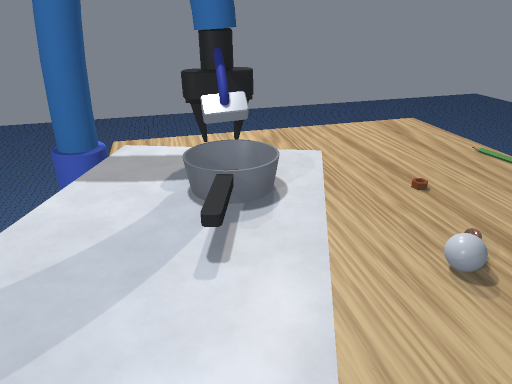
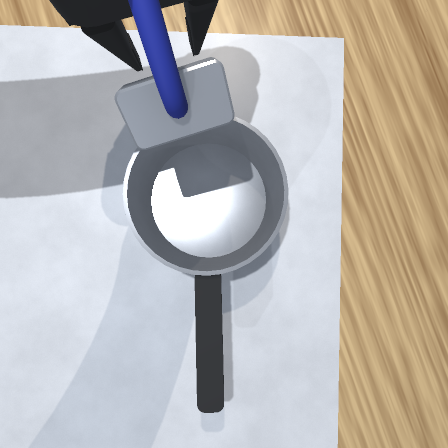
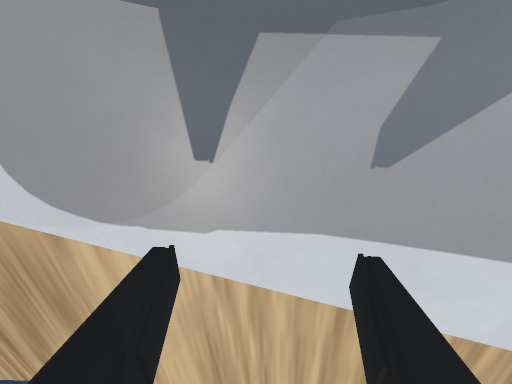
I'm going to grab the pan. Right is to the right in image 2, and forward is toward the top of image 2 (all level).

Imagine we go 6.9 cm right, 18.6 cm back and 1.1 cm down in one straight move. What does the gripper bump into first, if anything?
The pan
